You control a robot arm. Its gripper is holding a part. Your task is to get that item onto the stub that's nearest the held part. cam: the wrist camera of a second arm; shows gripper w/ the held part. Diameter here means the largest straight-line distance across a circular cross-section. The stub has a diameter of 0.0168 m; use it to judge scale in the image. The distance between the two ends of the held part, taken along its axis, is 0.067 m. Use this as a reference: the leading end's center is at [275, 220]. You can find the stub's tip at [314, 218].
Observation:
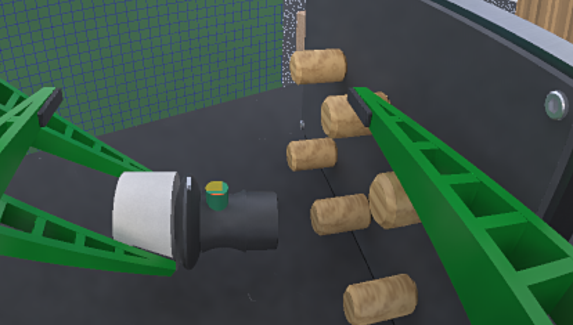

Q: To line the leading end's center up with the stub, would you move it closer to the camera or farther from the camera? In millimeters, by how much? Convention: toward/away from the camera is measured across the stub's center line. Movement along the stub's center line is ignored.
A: Unclear from this view: probably between 1.0 mm closer and 9.0 mm farther. A closer look or another angle would help.

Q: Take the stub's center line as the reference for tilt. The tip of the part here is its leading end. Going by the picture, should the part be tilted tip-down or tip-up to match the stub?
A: tip-up

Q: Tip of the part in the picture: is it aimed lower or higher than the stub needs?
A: lower

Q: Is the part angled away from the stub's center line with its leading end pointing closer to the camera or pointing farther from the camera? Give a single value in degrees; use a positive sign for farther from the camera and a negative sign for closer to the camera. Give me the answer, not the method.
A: -3.2

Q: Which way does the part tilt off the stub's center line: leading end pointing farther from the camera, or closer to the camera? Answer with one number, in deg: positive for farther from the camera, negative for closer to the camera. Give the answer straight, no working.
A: -3.2

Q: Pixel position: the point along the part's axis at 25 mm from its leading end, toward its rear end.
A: [219, 221]

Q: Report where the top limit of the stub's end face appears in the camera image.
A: [312, 204]

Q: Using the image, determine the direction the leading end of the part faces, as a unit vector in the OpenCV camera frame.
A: [1.00, -0.02, -0.05]

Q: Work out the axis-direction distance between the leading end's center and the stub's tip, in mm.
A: 19.4

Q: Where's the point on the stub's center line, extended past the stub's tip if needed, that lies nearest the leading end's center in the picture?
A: [273, 223]

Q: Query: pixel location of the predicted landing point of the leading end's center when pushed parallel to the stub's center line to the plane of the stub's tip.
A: [317, 214]
